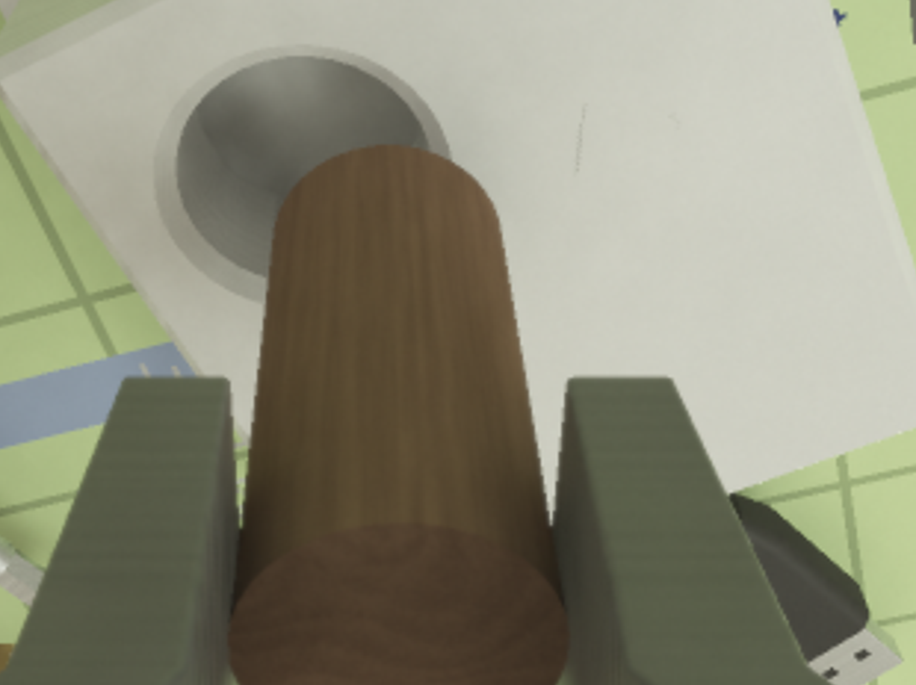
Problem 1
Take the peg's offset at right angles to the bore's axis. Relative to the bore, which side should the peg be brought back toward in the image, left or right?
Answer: Left
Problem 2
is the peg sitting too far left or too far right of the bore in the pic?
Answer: too far right
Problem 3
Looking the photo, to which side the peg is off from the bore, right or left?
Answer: Right
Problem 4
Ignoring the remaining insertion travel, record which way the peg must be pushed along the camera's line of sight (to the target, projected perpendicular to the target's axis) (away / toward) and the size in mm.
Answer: Toward, 2.5 mm
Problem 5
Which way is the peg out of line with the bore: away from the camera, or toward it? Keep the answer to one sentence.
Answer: It is out of line away from the camera.
